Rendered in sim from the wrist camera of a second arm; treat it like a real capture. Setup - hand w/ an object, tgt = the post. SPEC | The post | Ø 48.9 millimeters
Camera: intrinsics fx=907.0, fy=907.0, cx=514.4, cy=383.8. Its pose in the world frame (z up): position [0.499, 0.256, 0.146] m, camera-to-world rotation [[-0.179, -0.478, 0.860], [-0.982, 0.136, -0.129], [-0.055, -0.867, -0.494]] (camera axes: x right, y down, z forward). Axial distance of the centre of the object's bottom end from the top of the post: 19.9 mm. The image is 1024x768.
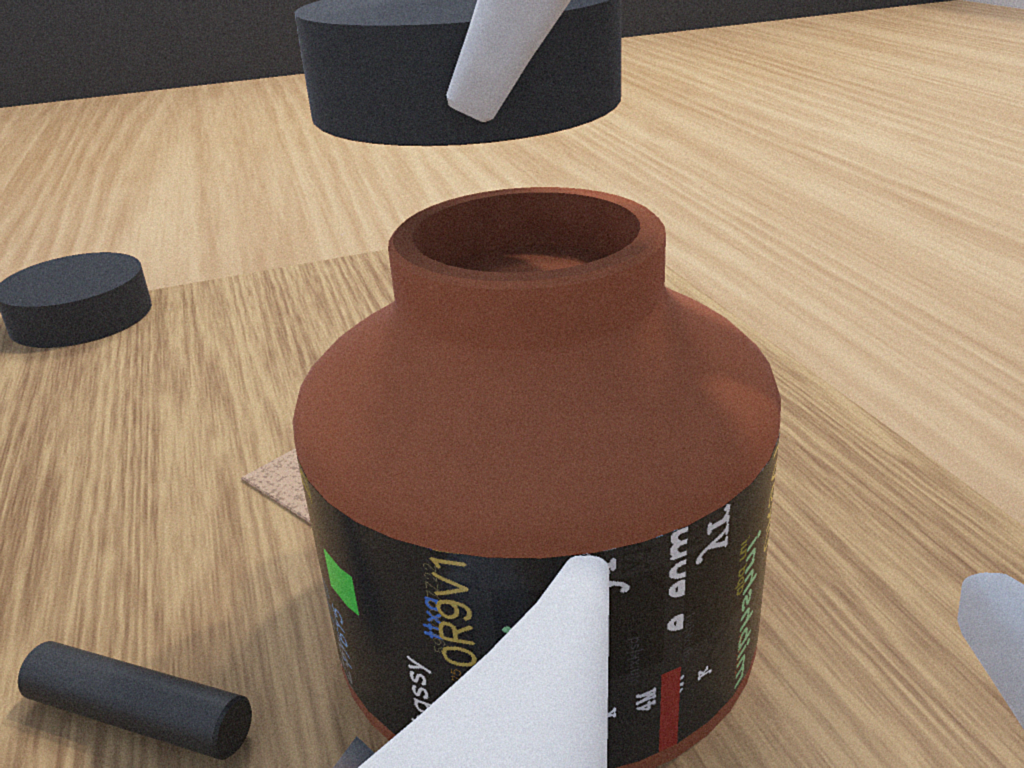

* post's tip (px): x=525, y=228
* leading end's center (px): x=467, y=104
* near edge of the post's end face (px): x=533, y=280
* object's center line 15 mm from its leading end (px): x=459, y=12
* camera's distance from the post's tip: 16.2 cm
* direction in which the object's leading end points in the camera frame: [0.06, 0.87, 0.49]
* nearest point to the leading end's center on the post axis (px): x=519, y=113
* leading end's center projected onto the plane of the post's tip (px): x=475, y=215
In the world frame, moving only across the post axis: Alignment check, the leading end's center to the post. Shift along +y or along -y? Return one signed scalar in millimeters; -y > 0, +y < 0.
8
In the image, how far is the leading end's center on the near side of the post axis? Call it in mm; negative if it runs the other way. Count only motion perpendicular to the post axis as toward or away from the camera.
-9
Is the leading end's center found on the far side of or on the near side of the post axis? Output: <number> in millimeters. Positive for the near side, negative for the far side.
-9
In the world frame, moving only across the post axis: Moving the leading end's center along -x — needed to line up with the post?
yes
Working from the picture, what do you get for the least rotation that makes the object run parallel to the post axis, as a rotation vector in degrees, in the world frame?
[0, 0, 0]
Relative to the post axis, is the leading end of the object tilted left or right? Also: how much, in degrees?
0°
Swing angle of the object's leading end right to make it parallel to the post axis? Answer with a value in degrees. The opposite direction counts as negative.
0
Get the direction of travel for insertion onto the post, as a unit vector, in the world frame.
[0.00, 0.00, -1.00]
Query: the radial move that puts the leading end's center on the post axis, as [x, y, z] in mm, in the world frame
[-9.9, -7.5, 0.0]
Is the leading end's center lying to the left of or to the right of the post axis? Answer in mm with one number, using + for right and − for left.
-9
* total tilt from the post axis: 0°
